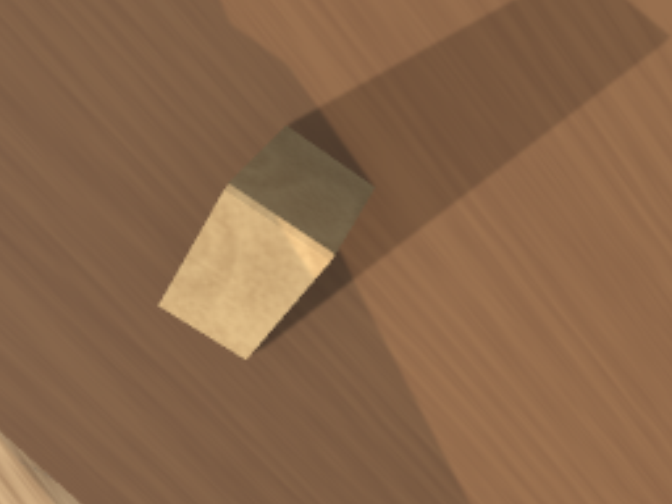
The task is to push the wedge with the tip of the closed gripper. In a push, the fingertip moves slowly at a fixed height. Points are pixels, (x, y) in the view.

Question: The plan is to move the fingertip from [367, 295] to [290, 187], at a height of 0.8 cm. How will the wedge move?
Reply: It slides, and turns counterclockwise by about 35° (seen from above).
